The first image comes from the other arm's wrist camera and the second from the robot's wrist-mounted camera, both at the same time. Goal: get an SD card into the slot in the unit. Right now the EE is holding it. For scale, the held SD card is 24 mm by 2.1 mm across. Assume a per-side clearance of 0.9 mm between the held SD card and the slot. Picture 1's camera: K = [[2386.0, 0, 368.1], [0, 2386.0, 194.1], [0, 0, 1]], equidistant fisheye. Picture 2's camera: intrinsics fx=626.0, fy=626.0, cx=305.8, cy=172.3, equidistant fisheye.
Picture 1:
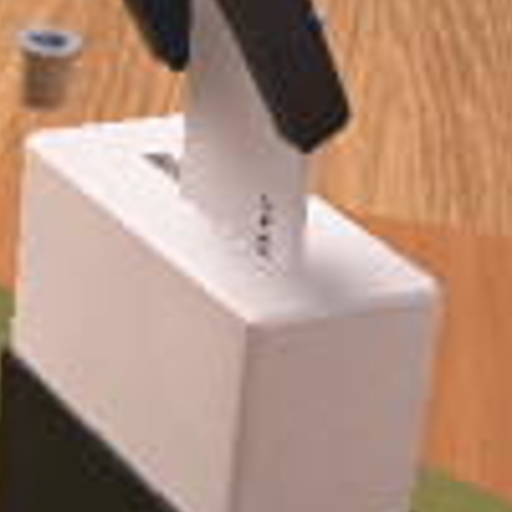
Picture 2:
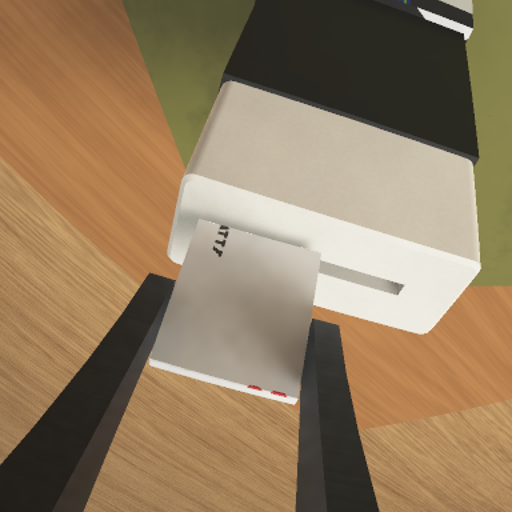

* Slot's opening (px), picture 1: (202, 190)
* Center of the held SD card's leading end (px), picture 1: (238, 232)
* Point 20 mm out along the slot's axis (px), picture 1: (217, 43)
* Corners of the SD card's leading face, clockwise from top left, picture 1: (178, 196), (193, 194), (302, 270), (287, 273)
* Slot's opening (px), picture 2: (342, 273)
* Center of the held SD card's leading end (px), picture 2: (259, 239)
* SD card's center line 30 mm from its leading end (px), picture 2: (225, 373)
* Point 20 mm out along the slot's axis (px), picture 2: (331, 357)
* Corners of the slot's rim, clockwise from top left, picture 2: (283, 249), (405, 284), (397, 295), (278, 260)
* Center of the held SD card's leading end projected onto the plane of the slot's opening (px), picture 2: (262, 228)
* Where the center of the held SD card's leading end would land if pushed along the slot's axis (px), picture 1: (236, 252)
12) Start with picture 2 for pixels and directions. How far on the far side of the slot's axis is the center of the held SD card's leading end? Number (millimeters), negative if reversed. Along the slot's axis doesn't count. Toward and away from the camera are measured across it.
-8.8
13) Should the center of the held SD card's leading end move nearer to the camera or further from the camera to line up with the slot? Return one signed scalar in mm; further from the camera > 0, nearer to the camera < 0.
8.8
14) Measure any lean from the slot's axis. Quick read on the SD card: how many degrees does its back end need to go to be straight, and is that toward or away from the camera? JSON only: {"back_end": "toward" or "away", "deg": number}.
{"back_end": "away", "deg": 2}
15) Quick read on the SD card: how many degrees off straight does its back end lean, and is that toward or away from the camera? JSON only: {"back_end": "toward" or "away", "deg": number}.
{"back_end": "toward", "deg": 2}
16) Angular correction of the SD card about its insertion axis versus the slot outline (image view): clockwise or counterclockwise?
clockwise
